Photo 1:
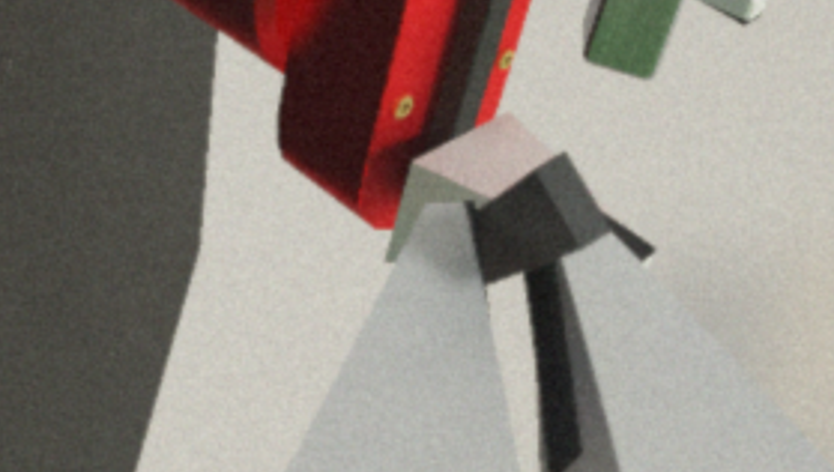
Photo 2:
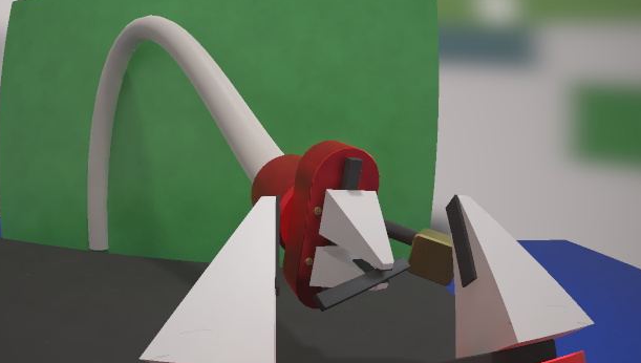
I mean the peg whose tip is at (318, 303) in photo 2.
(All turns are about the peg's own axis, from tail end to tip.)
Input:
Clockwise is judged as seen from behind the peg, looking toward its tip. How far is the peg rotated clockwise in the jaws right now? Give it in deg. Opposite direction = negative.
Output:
-29
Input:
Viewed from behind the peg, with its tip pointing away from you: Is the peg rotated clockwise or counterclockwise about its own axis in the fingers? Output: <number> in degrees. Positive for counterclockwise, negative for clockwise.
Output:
29
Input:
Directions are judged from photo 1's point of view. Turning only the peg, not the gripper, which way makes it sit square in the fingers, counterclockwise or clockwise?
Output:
clockwise
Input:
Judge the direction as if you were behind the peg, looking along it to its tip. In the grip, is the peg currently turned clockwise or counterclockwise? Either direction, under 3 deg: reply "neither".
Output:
counterclockwise
